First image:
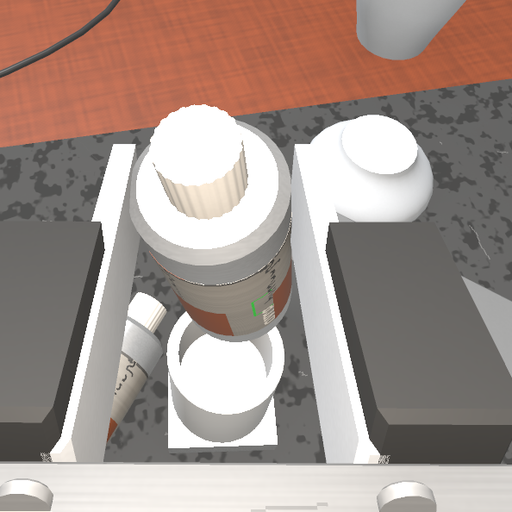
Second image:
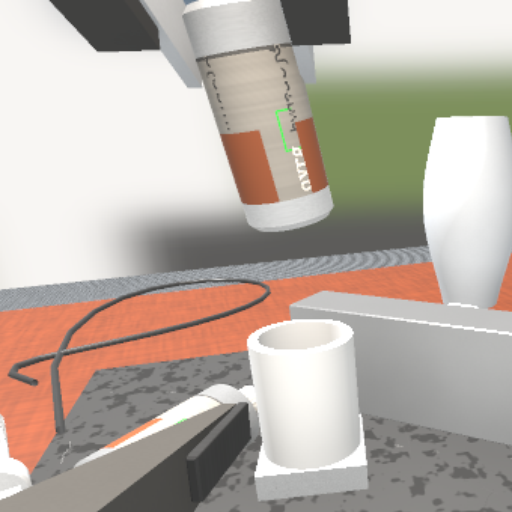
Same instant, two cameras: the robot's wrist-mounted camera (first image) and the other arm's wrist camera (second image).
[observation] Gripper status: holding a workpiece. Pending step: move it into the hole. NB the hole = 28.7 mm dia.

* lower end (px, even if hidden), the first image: x=237, y=288
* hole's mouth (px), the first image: x=225, y=351
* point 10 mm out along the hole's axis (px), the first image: x=227, y=340
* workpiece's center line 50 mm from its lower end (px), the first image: x=213, y=206
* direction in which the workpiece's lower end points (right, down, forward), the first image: [0.12, 0.47, 0.88]
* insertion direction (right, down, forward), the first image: [-0.02, 0.57, 0.82]
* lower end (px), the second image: x=293, y=219
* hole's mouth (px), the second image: x=300, y=334
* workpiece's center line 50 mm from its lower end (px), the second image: x=244, y=43
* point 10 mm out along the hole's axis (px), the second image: x=297, y=307
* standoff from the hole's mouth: 38 mm
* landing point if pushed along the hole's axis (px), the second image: x=305, y=331
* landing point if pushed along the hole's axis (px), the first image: x=229, y=339
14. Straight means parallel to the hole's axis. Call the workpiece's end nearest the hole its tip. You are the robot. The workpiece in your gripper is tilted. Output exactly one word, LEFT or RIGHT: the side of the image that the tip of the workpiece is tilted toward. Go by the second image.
RIGHT
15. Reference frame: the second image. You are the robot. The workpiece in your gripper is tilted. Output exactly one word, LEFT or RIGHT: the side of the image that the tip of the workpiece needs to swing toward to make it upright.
LEFT
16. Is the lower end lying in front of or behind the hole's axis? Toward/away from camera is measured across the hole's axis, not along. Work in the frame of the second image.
behind
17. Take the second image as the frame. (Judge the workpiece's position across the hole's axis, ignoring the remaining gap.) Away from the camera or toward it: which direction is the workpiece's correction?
Toward the camera.
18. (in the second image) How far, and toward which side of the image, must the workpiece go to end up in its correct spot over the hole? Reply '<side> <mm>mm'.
left 2mm
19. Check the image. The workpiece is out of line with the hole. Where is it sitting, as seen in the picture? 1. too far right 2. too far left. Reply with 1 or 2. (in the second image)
1
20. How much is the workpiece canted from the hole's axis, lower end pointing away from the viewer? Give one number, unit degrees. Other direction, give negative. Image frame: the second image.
6
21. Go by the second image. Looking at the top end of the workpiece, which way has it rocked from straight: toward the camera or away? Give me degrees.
Toward the camera, 6°
